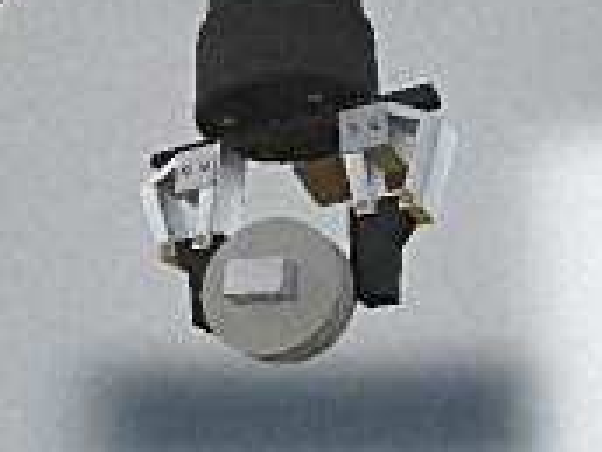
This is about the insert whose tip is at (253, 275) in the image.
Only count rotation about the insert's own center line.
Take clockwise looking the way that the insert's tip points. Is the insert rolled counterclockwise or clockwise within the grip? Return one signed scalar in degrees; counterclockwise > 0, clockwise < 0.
6
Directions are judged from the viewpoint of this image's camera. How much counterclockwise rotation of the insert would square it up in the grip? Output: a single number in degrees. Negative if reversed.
6
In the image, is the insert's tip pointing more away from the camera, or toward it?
Toward
